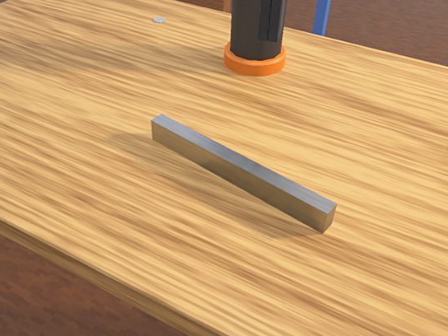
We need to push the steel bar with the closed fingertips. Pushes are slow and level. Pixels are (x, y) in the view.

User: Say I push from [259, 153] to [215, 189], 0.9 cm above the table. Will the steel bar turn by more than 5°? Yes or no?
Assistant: Yes
